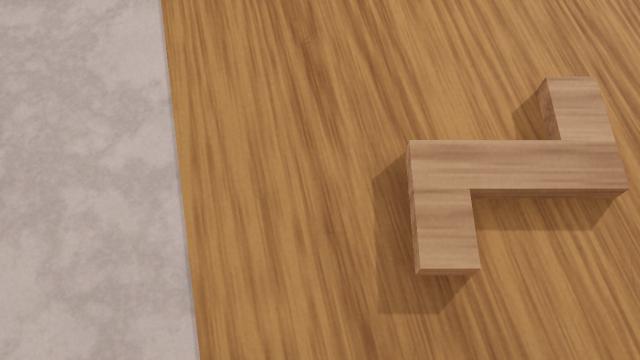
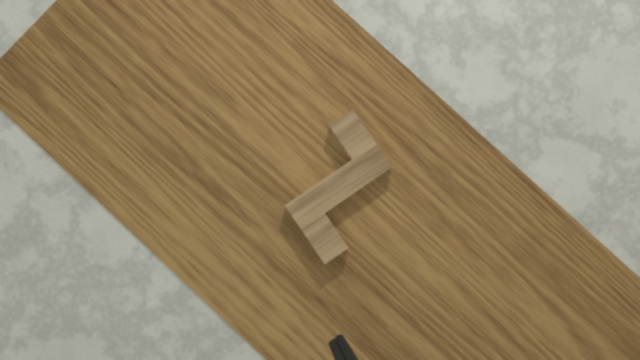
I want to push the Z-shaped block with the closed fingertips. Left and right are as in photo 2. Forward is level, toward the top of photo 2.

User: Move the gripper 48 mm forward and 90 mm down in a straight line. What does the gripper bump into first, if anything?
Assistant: The table
